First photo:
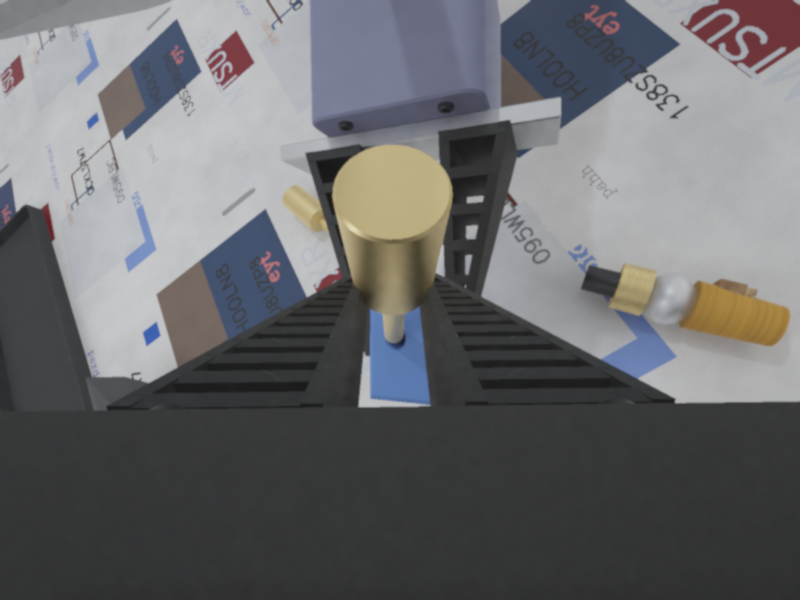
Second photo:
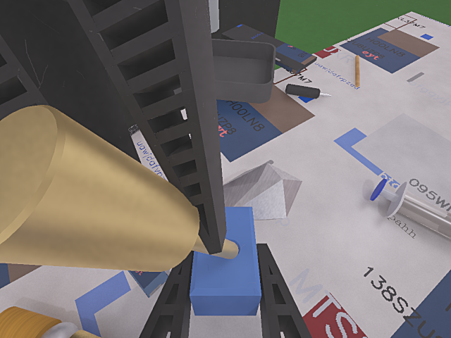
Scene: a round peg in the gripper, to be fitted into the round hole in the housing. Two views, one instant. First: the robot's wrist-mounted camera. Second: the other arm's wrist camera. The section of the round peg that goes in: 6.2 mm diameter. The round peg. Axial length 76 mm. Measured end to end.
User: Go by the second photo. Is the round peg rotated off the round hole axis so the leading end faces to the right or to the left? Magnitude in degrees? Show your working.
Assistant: Leading end at (230, 250)
50 mm back along its center line: (146, 222)
If it were straight, that would be at (233, 140)
The difference has a component of 77.2 px to the left
At about 4.66 px/mm, that's 77.2 / 4.66 = 16.6 mm
Its rear end leans asin(16.6 / 50) = 19° that way, so its leading end points to the right
Answer: 19 degrees right

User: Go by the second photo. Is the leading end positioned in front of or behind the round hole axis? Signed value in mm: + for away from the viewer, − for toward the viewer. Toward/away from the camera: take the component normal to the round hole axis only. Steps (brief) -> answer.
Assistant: The second photo: leading end at (230, 250), round hole at (230, 248)
The first photo: leading end at (393, 333), round hole at (396, 339)
Let g be the gap along the axis, d the offset away from the second photo's camera, and s the offset to the right in the second photo
s ≈ 0.2 mm
In the second photo it looks -0.7 mm out along the axis: 0.49 g + 0.87 d = -0.7
In the first photo it looks -1.8 mm across the axis (down is positive): 0.96 d - 0.29 s = -1.8
Solving: g = 1.8 mm, d = -1.8 mm
Answer: -1.8

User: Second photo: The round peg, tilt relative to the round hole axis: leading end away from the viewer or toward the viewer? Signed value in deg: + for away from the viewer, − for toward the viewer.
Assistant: +23
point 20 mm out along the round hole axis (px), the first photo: (370, 345)
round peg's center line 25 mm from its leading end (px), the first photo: (393, 308)
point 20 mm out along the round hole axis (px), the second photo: (230, 216)
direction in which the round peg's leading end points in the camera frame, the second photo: [0.35, 0.40, 0.85]
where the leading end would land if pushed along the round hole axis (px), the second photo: (230, 252)
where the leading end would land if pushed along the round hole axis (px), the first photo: (395, 333)

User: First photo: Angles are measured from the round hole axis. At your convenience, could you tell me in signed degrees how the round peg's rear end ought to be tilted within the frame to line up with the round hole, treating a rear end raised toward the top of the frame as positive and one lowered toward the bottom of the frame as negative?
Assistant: -15°

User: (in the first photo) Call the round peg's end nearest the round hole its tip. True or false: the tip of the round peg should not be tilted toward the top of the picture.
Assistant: False
